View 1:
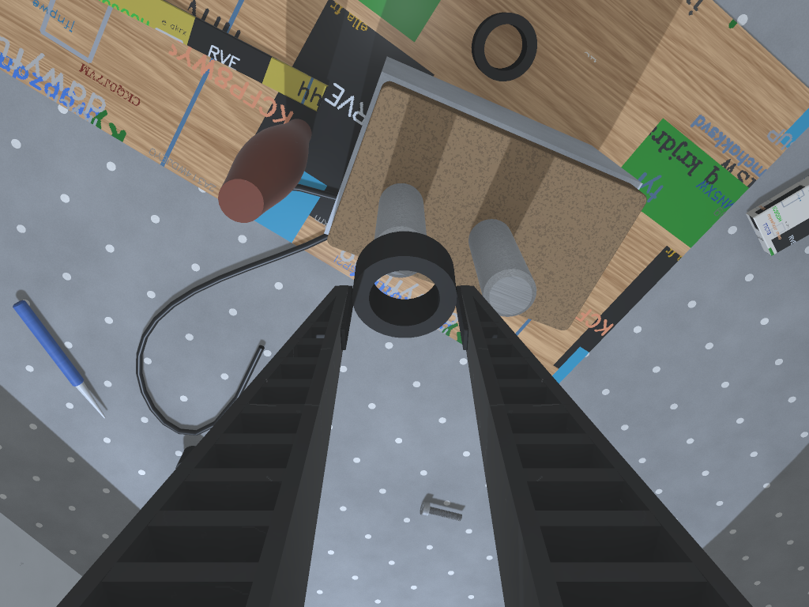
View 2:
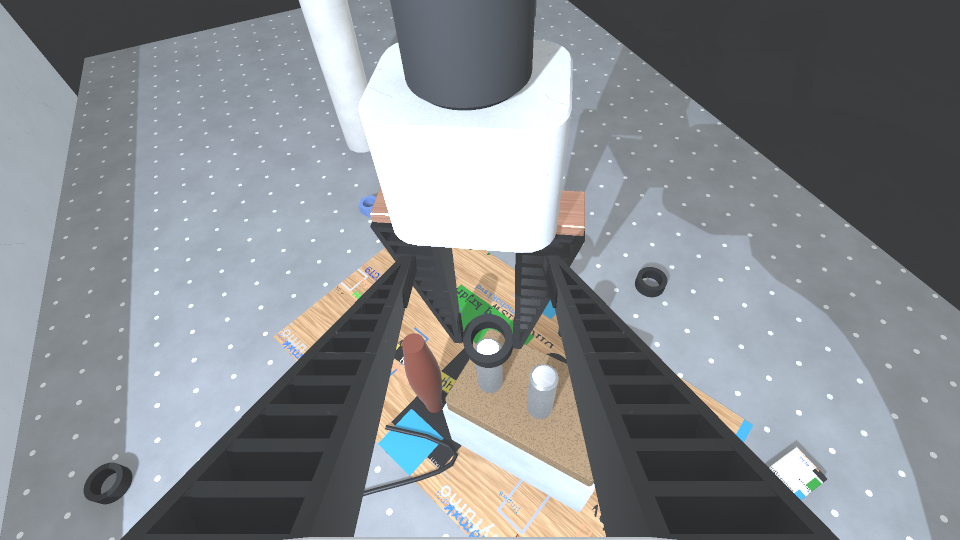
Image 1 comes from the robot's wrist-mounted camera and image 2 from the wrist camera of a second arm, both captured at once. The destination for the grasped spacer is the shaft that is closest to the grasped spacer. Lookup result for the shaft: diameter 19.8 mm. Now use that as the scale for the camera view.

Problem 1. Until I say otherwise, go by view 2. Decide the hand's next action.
Swing the grasped spacer's rear end 2° to the right and 11° away from the viewer, pivoting on its leading end. Shift the grasped spacer 0.0011 m to the left and 0.0021 m away from the viewer. Then push it straight on.
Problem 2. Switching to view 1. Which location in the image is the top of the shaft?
(400, 254)
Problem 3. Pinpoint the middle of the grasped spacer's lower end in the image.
(404, 272)
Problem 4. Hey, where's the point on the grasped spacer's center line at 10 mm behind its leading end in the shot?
(404, 291)
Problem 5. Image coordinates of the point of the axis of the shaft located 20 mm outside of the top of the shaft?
(400, 278)
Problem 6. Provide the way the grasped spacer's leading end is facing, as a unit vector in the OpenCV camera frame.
[0.00, -0.63, 0.78]
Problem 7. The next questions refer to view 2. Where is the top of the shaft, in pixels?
(487, 348)
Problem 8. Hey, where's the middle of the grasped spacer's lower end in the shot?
(489, 343)
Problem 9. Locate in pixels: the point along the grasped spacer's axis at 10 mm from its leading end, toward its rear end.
(488, 339)
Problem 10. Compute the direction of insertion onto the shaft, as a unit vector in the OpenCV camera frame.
[0.05, 0.60, 0.80]
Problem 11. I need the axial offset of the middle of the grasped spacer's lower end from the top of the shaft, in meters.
0.0114
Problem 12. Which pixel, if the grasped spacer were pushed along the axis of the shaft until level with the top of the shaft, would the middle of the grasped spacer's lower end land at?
(489, 351)
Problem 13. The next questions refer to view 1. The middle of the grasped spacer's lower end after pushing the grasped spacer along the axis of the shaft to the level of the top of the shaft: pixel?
(404, 259)
